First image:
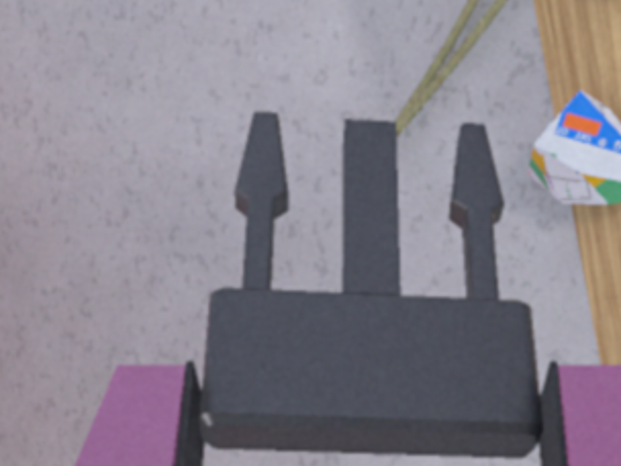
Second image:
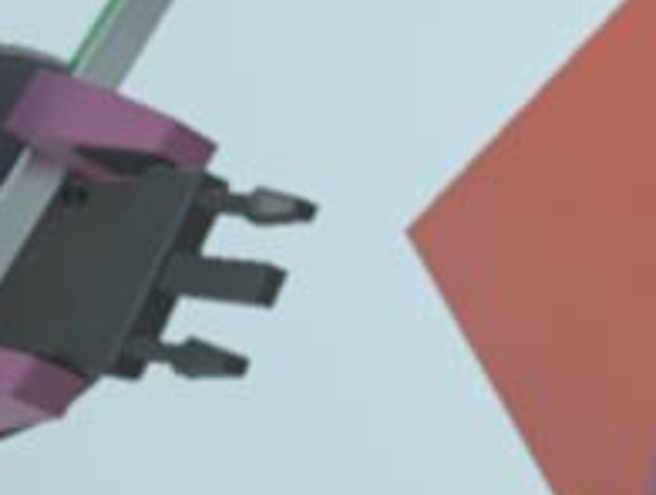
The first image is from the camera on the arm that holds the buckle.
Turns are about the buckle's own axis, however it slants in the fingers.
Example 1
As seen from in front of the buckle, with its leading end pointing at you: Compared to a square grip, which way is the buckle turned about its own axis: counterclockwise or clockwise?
counterclockwise
